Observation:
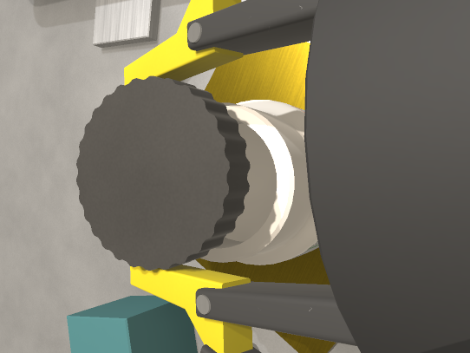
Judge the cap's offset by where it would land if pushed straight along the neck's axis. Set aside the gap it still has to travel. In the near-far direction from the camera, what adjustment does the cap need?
Move it nearer the camera.
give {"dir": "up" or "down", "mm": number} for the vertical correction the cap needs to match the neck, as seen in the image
{"dir": "down", "mm": 2.7}
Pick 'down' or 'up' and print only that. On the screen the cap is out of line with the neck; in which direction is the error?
up
